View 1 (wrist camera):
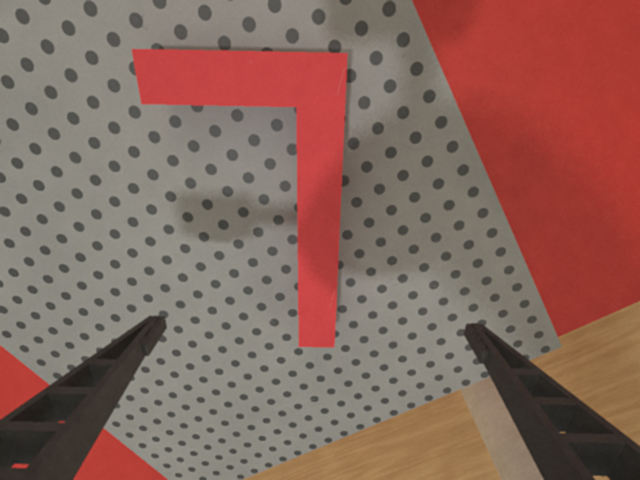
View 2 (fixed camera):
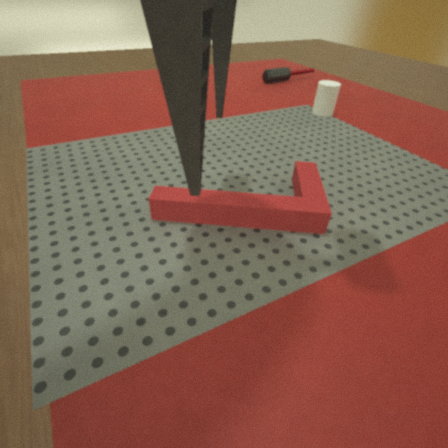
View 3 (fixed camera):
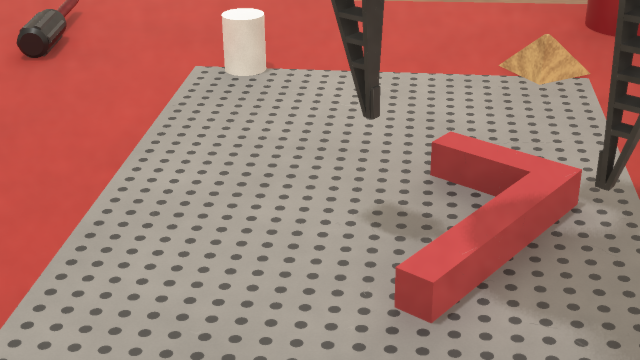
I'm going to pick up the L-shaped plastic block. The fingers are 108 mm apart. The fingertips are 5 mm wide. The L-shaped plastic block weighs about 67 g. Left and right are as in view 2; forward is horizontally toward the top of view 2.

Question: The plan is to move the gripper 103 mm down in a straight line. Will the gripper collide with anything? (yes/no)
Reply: yes
